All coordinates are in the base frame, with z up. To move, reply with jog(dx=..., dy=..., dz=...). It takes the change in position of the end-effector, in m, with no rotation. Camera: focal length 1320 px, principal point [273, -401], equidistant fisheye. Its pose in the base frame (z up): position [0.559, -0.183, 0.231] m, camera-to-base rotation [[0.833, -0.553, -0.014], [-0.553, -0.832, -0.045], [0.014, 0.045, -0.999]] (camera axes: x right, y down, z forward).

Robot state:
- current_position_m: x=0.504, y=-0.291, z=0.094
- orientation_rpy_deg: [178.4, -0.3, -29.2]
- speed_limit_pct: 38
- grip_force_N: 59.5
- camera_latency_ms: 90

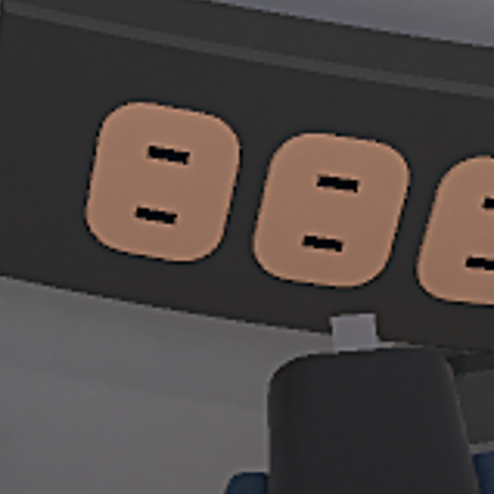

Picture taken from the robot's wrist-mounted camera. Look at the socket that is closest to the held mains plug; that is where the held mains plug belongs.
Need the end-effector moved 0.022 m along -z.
jog(dx=0.000, dy=0.000, dz=-0.022)
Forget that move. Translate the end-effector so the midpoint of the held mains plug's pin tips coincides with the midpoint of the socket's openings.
jog(dx=0.000, dy=0.004, dz=-0.039)
